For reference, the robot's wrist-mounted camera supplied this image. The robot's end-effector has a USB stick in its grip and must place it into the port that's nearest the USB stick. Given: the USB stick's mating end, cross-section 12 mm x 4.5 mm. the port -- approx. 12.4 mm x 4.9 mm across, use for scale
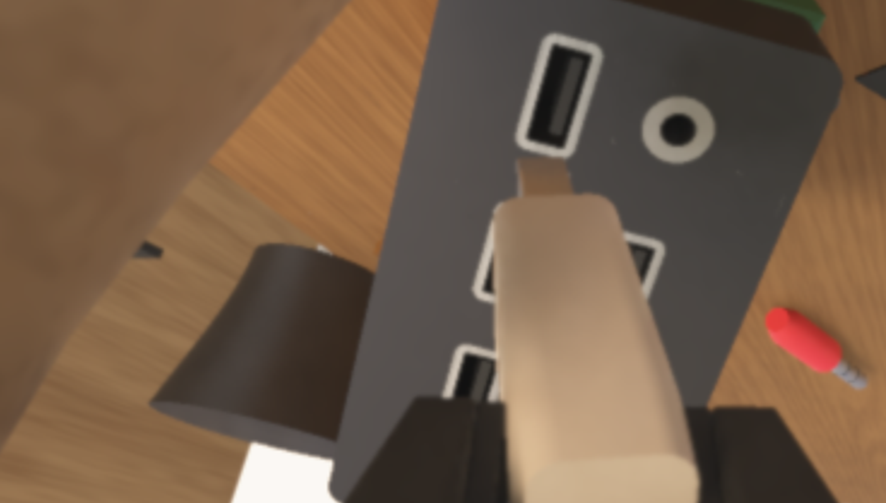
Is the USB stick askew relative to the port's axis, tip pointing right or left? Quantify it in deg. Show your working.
Tip at (540, 212)
30 mm back along its center line: (581, 419)
If it were straight, that would be at (514, 422)
The difference has a component of 66.0 px right
At about 14.75 px/mm, that's 66.0 / 14.75 = 4.5 mm
Its back end leans asin(4.5 / 30) = 9° that way, so its tip points left
Final answer: 9 degrees left
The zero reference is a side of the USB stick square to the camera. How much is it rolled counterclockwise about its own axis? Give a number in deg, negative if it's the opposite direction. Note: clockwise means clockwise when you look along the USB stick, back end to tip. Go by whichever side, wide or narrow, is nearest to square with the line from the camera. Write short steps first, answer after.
Across its tip, its midline runs from (517, 214) to (564, 211)
Square to the camera, that would run from (517, 217) to (563, 208)
So it's rolled about 10° clockwise
Final answer: -10
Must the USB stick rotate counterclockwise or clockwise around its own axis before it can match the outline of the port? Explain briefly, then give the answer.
Across its tip, its midline runs from (517, 214) to (564, 211)
Matched to the port, that would run from (518, 208) to (563, 217)
So it's rolled about 15° counterclockwise
Final answer: clockwise
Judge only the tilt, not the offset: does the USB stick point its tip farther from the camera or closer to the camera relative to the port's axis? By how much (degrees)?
1 degree farther
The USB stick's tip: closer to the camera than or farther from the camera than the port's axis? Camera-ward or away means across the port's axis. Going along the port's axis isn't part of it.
farther
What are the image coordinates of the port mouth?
(558, 97)
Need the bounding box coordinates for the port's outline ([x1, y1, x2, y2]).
[524, 42, 594, 150]
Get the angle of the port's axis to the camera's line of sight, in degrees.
22
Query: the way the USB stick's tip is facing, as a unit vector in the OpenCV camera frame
[-0.09, -0.41, 0.91]
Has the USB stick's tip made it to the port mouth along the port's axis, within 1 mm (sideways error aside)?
no
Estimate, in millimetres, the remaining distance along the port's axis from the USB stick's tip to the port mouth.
21.2 mm
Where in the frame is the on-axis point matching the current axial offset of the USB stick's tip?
(548, 180)
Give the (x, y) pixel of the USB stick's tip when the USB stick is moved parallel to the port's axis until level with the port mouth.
(551, 125)
